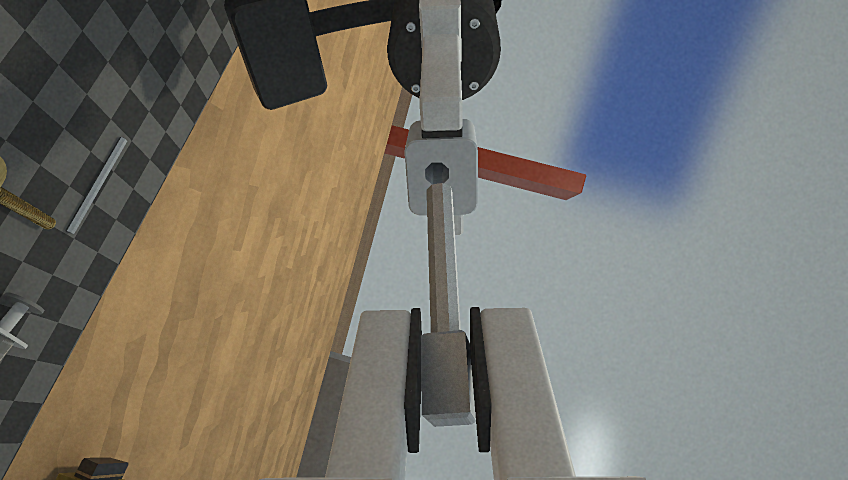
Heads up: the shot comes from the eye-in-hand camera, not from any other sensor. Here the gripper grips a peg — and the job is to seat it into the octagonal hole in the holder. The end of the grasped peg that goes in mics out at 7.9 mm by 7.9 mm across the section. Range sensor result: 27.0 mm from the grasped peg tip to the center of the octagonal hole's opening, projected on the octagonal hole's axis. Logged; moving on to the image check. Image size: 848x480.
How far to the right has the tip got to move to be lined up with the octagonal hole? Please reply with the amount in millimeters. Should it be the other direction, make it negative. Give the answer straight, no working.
-1.1

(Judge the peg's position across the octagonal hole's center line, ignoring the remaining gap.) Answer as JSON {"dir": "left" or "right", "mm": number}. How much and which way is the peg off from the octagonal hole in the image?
{"dir": "right", "mm": 1.1}
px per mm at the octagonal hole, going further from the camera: 2.5
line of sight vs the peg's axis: 54°

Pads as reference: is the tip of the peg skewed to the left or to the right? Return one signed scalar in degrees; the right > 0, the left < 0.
-1
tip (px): (439, 190)
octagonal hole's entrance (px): (437, 173)
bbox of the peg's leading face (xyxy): [426, 183, 452, 198]

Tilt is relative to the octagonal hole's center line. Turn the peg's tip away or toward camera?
away

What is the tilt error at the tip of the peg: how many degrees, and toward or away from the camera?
30° toward the camera
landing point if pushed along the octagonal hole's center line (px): (440, 160)
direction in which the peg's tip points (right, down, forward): [-0.02, -0.87, 0.50]

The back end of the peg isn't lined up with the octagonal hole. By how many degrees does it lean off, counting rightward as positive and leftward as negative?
+4°

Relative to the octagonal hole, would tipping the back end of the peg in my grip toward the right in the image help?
No
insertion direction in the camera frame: [0.04, -0.50, 0.87]

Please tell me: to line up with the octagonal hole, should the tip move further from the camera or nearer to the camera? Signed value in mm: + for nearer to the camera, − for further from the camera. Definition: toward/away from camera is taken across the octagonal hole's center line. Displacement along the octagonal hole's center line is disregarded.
-5.3
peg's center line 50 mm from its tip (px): (446, 339)
